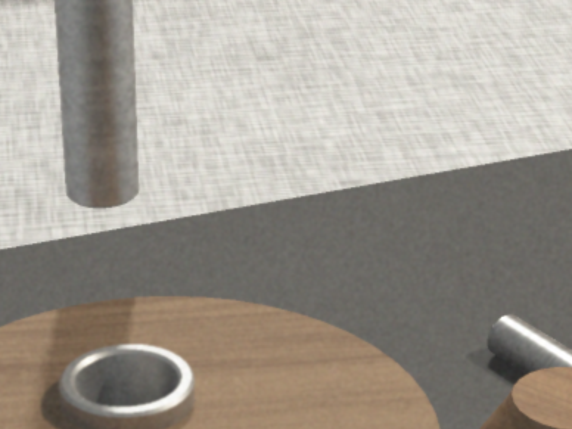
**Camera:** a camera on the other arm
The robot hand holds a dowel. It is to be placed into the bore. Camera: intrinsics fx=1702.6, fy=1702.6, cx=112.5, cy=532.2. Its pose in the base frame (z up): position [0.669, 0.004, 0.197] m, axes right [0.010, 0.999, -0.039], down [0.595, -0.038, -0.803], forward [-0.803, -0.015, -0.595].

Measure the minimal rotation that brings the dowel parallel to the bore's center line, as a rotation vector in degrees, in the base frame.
[0, 0, 0]
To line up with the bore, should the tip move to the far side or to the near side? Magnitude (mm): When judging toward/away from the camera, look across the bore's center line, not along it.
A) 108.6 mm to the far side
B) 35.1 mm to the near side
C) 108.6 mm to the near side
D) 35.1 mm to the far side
B
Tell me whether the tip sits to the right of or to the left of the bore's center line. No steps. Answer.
left
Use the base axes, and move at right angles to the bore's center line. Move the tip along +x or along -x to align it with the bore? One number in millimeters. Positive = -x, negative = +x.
-35.1
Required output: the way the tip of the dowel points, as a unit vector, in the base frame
[0.00, 0.00, -1.00]
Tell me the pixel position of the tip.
(102, 193)
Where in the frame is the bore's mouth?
(126, 377)
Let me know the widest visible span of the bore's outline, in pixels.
105 px
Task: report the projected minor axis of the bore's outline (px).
55 px
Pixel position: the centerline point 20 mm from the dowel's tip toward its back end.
(95, 41)
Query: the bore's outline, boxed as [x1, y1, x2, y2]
[74, 350, 178, 405]
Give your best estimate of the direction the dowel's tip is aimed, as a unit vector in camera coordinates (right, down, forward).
[0.04, 0.80, 0.60]
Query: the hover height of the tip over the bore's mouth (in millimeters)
6.2 mm
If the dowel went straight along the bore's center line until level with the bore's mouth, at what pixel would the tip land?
(104, 237)
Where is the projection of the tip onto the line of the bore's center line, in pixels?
(124, 329)
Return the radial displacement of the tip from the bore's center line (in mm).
35.1 mm
